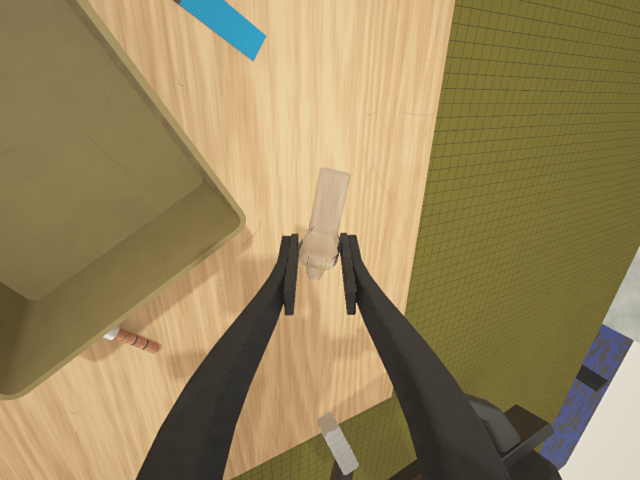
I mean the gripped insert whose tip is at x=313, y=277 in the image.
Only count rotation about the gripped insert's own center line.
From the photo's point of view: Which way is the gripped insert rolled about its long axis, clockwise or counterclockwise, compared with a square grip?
clockwise
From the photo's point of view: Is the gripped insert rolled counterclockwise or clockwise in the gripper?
clockwise
